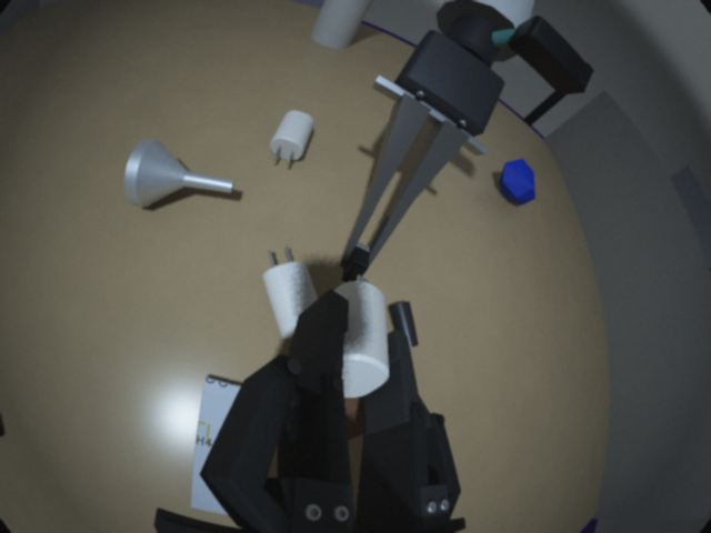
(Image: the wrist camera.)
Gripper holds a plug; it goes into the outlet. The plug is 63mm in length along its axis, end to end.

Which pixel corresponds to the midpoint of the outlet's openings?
(354, 274)

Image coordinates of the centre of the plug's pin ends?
(355, 285)

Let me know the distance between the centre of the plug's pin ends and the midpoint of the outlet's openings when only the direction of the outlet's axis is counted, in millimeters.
15.1 mm

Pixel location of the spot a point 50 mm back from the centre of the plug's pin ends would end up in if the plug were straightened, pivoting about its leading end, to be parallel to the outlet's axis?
(348, 358)

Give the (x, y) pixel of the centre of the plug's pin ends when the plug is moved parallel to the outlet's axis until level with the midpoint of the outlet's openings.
(357, 269)

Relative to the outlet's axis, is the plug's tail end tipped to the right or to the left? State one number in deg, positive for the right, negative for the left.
+1

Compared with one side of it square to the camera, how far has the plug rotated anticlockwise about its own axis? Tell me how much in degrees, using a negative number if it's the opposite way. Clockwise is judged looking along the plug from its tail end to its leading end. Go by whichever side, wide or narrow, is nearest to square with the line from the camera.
-33

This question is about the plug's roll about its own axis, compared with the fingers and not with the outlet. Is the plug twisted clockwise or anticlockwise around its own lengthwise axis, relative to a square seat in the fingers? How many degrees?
anticlockwise, 6 degrees

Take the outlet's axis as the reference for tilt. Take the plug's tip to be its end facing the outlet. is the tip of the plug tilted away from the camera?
yes

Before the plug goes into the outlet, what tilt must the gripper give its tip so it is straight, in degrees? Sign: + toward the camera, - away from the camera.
+2°

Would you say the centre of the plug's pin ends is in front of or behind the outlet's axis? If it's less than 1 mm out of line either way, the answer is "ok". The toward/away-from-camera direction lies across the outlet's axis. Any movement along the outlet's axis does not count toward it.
in front

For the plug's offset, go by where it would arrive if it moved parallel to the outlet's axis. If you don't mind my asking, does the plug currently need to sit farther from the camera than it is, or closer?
farther
